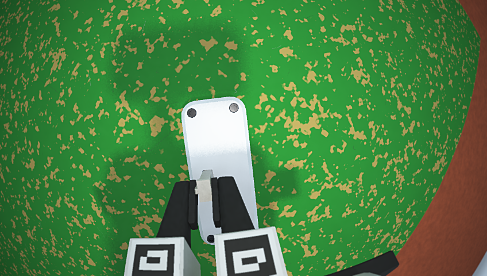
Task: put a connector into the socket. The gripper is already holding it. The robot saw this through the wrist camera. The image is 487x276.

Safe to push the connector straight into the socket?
Yes. It's lined up and straight, so push it straight in.
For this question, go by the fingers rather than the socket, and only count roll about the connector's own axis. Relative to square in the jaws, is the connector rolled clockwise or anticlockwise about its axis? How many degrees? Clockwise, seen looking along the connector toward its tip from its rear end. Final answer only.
0°
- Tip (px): [208, 177]
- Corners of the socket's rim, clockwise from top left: [202, 170], [212, 169], [214, 184], [204, 185]
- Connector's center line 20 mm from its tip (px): [204, 191]
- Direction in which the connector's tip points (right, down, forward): [-0.07, -0.06, 1.00]
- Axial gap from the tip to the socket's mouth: 0.2 mm
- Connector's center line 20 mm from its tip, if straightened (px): [204, 191]
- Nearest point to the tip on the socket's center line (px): [208, 177]
